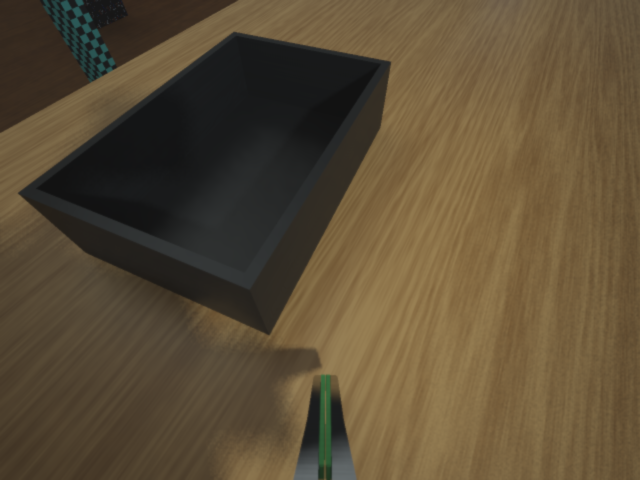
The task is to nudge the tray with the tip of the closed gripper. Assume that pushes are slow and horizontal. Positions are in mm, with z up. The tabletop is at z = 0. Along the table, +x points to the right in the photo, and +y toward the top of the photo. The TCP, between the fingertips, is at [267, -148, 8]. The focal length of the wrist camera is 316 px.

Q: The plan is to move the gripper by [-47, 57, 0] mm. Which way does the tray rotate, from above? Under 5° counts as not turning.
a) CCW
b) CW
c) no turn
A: b

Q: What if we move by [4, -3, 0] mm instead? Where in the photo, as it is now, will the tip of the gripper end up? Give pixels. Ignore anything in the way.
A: [339, 391]

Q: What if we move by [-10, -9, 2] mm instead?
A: [291, 409]

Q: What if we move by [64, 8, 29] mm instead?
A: [578, 321]

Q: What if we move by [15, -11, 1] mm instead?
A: [375, 418]
